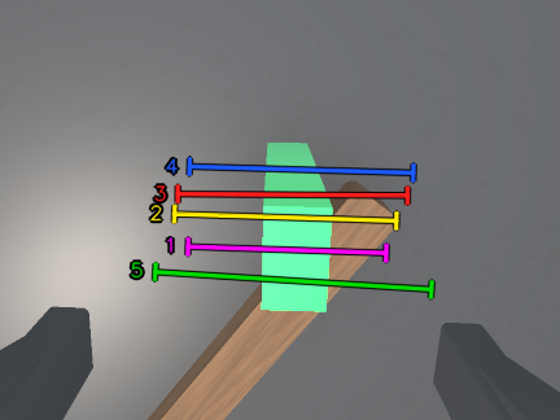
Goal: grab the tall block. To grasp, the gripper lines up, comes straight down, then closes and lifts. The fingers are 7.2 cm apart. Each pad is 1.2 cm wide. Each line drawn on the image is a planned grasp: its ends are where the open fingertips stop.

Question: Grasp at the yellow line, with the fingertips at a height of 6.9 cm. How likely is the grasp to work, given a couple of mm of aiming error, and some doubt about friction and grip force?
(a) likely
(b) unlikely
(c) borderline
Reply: a
